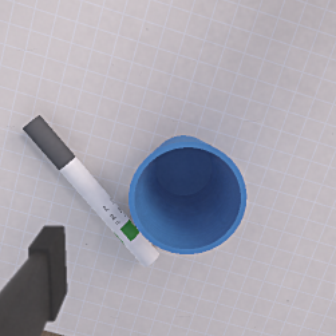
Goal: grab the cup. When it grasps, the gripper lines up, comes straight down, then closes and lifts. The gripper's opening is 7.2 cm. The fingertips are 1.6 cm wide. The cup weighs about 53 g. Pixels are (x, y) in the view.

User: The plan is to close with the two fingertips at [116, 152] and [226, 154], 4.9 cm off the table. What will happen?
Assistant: A finger hits the cup on the way in.
